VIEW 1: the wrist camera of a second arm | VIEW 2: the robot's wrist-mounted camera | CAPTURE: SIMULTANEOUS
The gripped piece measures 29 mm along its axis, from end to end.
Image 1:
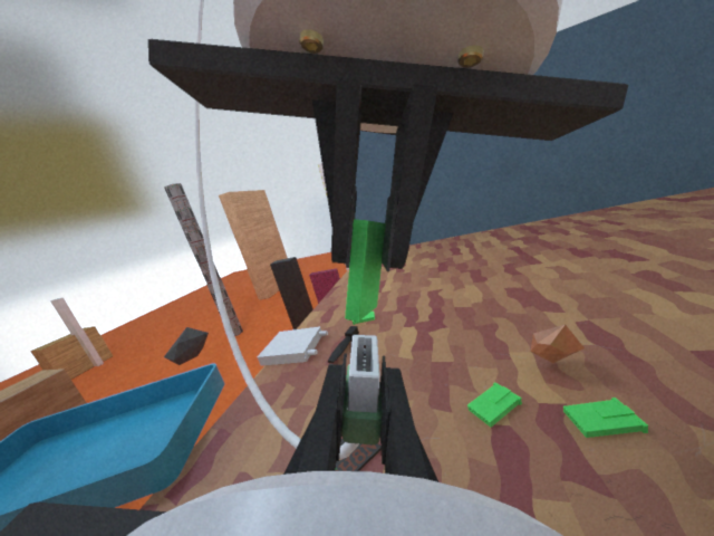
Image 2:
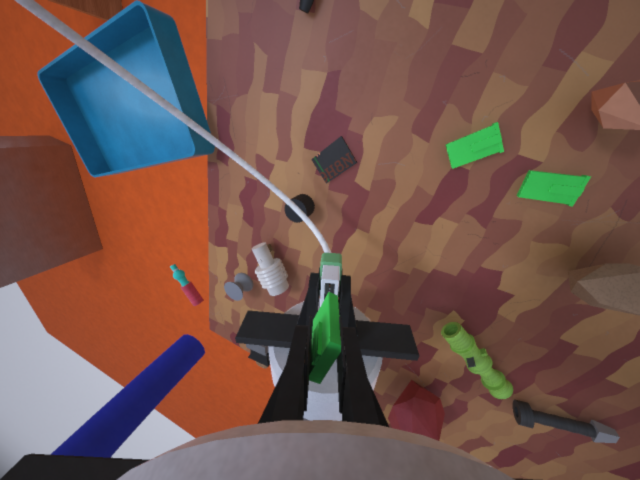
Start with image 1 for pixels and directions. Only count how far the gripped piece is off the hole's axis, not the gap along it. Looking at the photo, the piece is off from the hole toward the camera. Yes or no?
No
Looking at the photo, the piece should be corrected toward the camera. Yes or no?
Yes
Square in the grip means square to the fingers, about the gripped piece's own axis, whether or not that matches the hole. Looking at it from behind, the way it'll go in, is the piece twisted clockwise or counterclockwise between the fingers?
clockwise
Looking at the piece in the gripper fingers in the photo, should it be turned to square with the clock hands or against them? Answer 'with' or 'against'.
against
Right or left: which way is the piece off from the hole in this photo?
It's off to the left.
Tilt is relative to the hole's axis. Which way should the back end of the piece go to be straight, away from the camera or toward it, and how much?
Toward the camera, 7 degrees.
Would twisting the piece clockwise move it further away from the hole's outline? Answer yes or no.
Yes
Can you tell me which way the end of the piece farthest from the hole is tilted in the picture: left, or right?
Right
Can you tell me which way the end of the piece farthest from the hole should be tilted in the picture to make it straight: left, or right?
Left
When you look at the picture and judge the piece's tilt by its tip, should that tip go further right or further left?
The tip should go further right.
